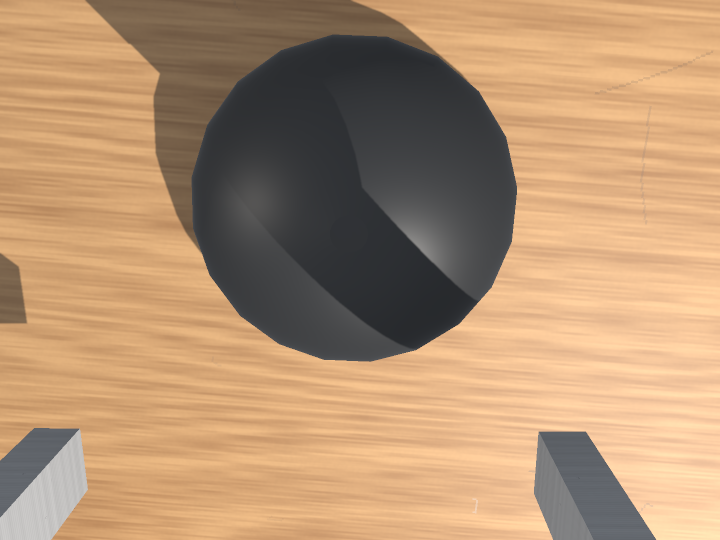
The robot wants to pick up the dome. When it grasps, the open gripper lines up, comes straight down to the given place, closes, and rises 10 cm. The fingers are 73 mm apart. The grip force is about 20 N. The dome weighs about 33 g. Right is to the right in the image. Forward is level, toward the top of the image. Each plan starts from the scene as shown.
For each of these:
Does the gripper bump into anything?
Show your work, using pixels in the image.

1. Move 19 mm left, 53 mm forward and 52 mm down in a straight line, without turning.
Path of the gripper's tip: (309, 456) to (242, 116)
Height above the table: 27 mm to -24 mm
After 25 mm, a finger hits the dome at (486, 292).
Answer: Yes

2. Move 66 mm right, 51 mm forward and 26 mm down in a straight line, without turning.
Path of the gripper's tip: (309, 456) to (683, 128)
Height above the table: 27 mm to 1 mm
After 33 mm, a finger hits the dome at (239, 297).
Answer: Yes
